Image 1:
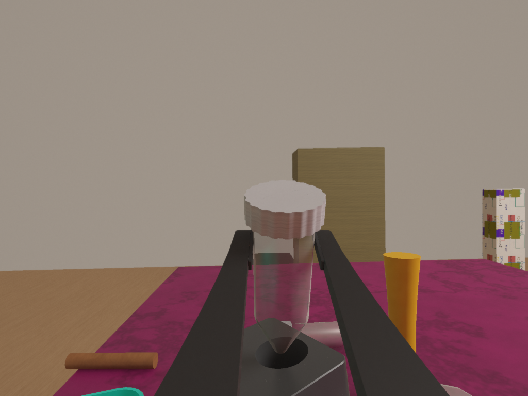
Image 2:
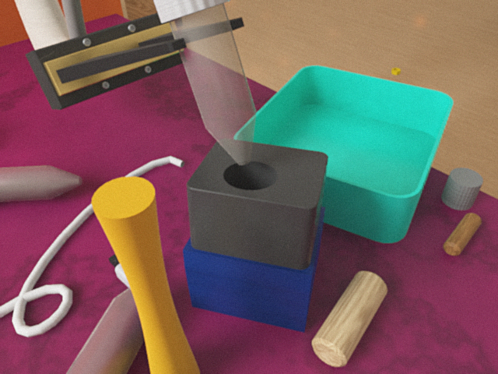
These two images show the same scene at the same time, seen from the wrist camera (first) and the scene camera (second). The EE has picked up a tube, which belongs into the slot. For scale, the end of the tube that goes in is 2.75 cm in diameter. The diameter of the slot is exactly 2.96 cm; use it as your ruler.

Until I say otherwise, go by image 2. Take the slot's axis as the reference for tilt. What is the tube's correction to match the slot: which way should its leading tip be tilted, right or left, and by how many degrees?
Left, 18 degrees
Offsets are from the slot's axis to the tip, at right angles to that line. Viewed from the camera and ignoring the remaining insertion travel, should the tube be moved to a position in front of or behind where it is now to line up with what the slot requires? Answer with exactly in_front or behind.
in_front
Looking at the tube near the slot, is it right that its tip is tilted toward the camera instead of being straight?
Yes
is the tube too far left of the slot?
yes
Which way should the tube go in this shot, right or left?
It should go right.
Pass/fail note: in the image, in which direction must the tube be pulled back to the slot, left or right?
Right
